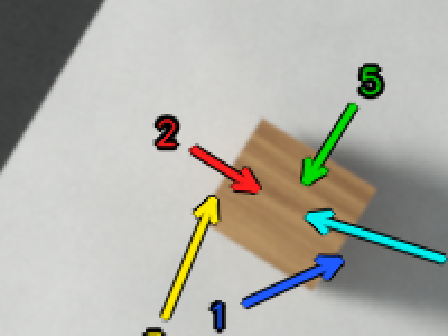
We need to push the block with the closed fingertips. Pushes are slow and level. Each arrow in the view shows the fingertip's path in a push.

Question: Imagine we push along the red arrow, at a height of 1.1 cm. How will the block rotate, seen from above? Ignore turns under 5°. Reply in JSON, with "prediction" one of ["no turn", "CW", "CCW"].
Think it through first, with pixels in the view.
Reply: The push goes from (194, 149) to (255, 188).
In the view, it goes mostly right.
The center of mass is at (288, 206).
The push's line passes through the center of mass.
Pushing right, through the center of mass, slides it with almost no turn.
Answer: {"prediction": "no turn"}
